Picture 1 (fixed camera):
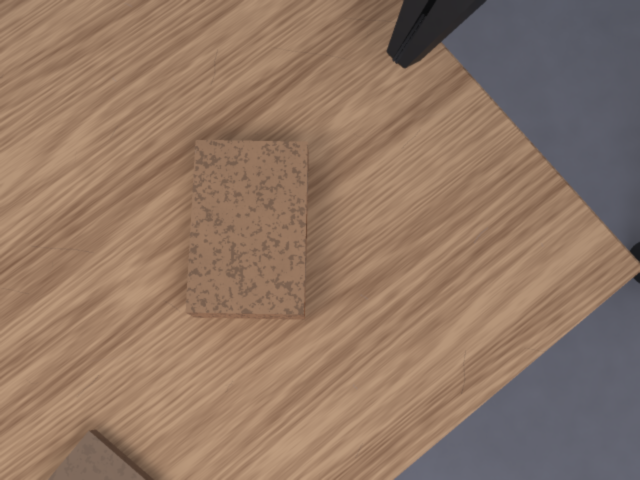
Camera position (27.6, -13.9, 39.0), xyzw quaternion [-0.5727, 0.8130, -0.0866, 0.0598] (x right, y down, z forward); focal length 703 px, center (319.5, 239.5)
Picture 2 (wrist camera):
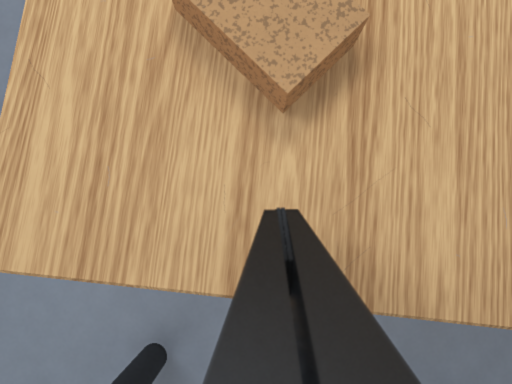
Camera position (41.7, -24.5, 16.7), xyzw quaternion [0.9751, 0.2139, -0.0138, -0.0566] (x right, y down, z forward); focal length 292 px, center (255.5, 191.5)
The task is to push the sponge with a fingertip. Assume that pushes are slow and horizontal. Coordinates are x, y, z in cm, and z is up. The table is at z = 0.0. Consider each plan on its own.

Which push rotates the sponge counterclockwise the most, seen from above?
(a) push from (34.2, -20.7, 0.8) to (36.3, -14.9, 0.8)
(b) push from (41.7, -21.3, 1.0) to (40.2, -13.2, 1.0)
(b)
